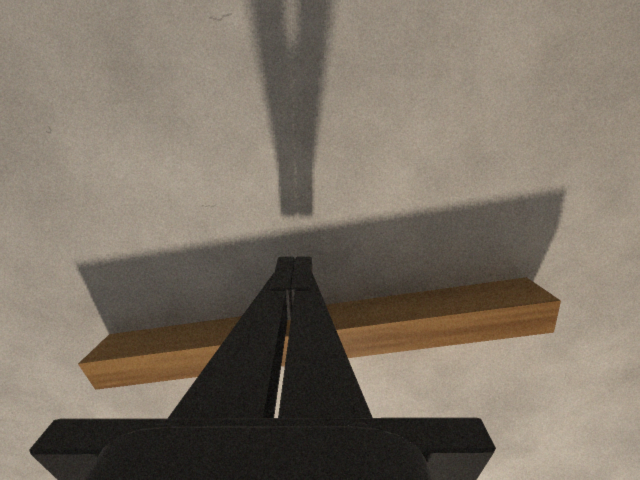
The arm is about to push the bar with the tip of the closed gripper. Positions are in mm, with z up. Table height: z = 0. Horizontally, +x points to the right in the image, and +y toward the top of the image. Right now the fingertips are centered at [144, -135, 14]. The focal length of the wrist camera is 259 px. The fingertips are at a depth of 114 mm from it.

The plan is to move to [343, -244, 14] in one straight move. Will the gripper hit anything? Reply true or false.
true

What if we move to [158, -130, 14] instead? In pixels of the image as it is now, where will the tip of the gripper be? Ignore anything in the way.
[328, 260]
